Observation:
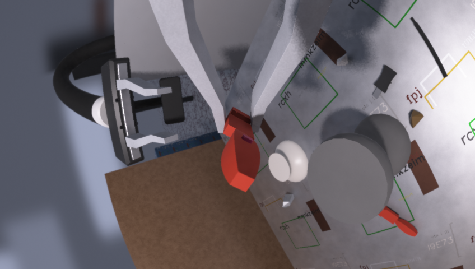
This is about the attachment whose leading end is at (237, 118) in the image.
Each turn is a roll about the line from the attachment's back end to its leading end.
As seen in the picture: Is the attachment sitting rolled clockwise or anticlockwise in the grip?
clockwise

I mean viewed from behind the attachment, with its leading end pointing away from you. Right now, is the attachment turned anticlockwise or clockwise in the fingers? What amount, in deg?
clockwise, 30 degrees

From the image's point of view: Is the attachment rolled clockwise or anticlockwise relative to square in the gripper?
clockwise
